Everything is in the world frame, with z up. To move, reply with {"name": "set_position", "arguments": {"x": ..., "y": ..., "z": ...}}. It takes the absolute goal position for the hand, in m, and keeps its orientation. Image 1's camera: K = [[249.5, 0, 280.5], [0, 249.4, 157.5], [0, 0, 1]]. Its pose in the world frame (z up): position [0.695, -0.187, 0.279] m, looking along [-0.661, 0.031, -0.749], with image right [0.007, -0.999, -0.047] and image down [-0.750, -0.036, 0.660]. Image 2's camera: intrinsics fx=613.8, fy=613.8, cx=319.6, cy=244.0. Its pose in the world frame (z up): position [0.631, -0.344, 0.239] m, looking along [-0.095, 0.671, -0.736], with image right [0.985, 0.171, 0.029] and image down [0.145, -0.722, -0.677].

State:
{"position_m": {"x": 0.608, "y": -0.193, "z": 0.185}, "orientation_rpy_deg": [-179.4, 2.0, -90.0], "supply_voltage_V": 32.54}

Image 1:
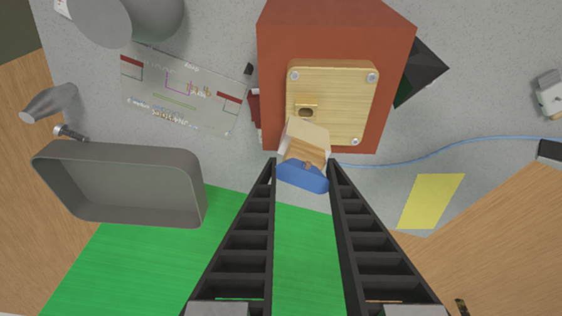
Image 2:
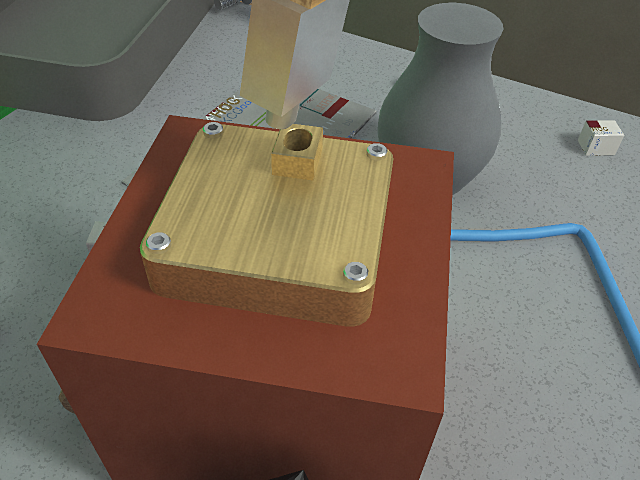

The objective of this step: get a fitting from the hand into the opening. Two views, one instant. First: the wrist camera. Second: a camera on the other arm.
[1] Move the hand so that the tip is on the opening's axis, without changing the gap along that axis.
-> {"name": "set_position", "arguments": {"x": 0.613, "y": -0.193, "z": 0.185}}
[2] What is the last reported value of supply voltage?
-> 32.54 V
